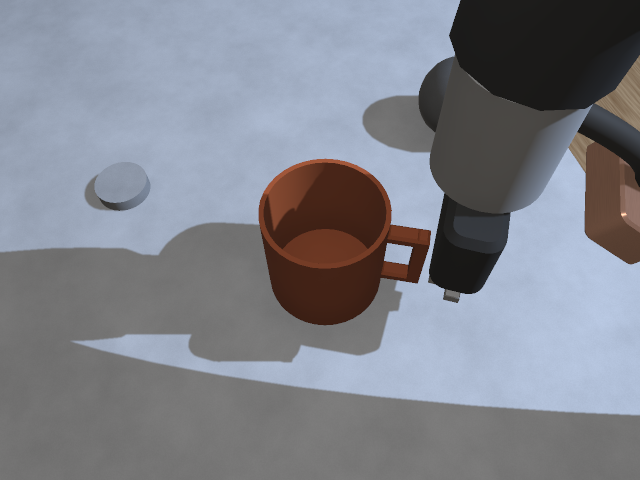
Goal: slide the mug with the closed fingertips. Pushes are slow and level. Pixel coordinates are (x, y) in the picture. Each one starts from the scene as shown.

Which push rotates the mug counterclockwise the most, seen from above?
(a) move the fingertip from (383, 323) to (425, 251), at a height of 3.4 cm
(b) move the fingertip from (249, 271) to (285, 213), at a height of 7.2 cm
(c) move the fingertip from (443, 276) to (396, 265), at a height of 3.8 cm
(a)
